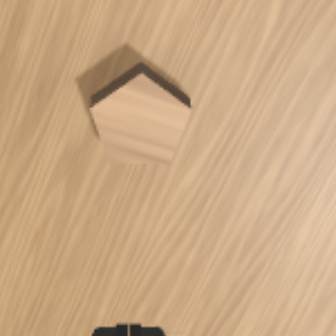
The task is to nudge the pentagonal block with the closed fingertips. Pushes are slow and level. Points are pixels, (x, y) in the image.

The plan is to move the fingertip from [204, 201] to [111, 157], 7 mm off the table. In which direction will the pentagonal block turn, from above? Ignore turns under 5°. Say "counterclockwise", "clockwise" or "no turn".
clockwise

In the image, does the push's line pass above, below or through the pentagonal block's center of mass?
Below it

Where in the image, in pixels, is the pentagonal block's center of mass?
[140, 118]

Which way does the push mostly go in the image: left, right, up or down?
left
